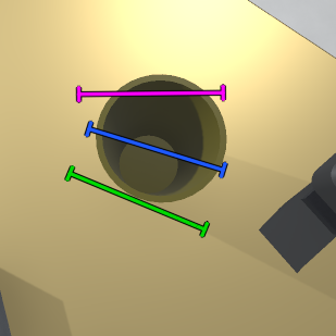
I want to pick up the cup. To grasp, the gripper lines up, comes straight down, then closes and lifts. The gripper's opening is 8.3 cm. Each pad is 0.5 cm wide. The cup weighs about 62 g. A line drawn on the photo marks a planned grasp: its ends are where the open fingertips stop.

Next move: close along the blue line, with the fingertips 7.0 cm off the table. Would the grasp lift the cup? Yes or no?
Yes
